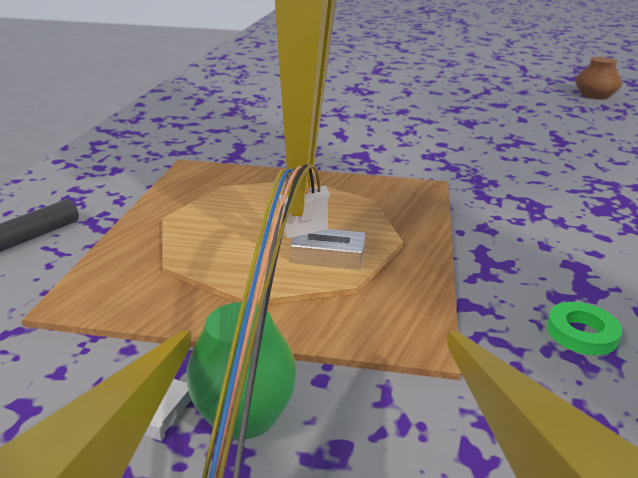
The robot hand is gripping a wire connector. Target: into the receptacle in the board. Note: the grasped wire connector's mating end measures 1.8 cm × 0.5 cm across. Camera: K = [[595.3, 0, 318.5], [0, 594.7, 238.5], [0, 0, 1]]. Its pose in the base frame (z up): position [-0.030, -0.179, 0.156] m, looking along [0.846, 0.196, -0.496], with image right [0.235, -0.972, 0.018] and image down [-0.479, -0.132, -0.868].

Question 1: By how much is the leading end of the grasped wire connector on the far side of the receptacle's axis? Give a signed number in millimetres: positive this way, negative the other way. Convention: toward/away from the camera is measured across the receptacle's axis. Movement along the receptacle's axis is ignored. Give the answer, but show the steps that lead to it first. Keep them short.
Lower end at [306, 230], receptacle at [328, 238]
Gap along the axis ≈ 2.8 mm
Pushed straight in, it lands at [306, 236]
Its miss has a component of 1.7 px away from the camera
Scale that way ≈ 1.15 px/mm
Offset = 1.7 / 1.15 = 1.5 mm
=> 1.5
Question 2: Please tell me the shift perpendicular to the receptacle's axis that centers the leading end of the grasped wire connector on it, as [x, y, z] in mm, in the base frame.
[0.8, -9.6, 0.0]
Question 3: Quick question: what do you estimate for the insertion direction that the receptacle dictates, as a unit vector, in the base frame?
[0.00, 0.00, -1.00]
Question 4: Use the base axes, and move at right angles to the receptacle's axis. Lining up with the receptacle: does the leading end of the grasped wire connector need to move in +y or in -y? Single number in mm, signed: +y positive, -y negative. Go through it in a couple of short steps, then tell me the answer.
Move right ≈ 9.5 mm, along [0.23, -0.97, 0.00]
Move away from the camera ≈ -1.5 mm, along [0.97, 0.23, 0.00]
y: 9.5 × -0.97 + -1.5 × 0.23 = -9.6 mm
=> -9.6
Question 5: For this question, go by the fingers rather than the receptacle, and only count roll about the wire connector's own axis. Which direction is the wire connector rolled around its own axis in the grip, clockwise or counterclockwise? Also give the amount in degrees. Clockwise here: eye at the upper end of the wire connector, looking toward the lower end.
Counterclockwise, 25°
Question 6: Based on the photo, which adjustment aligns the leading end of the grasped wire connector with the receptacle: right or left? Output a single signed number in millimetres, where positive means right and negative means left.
9.5
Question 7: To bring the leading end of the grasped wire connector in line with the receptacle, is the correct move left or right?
Right
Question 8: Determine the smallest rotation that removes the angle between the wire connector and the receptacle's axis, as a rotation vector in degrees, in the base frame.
[0, 13, 0]
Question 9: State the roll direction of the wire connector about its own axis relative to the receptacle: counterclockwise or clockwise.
Counterclockwise
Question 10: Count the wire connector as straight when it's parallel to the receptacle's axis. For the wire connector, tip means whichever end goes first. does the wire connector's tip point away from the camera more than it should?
yes
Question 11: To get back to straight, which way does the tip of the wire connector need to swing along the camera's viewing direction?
Toward the camera
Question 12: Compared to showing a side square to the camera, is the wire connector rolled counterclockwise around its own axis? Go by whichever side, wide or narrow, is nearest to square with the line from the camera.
Yes
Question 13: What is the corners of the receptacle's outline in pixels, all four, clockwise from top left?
[308, 233], [350, 237], [349, 243], [306, 239]
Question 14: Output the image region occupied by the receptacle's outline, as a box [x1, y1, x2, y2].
[306, 233, 350, 243]
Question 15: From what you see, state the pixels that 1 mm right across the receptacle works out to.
2.3
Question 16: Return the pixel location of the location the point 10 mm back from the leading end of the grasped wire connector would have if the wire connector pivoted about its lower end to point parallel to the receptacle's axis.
[306, 209]
